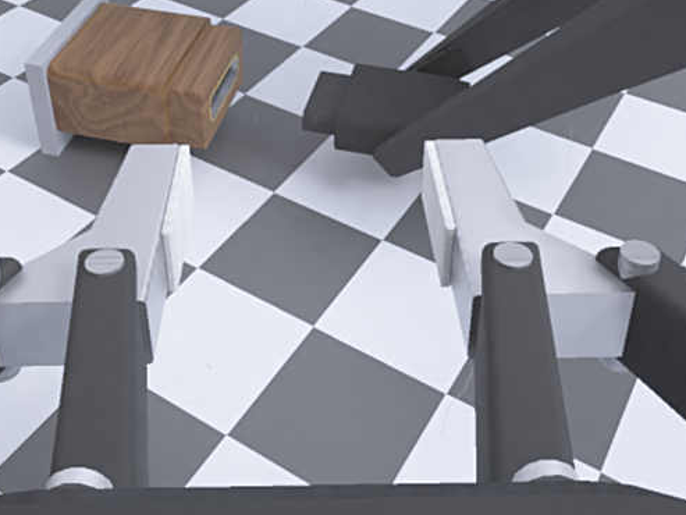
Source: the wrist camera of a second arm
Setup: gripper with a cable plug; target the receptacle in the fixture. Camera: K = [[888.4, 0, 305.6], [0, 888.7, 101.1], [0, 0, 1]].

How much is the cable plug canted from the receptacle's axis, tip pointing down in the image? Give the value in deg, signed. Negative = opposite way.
0
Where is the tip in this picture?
[311, 99]
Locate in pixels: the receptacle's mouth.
[224, 86]
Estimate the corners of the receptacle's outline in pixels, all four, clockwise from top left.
[236, 53], [237, 75], [211, 121], [210, 99]
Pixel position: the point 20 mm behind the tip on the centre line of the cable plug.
[380, 110]
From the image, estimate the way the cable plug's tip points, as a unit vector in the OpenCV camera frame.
[-0.97, -0.15, 0.19]
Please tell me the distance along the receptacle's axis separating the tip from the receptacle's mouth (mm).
26.2 mm
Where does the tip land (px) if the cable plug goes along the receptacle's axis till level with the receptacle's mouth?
[224, 86]
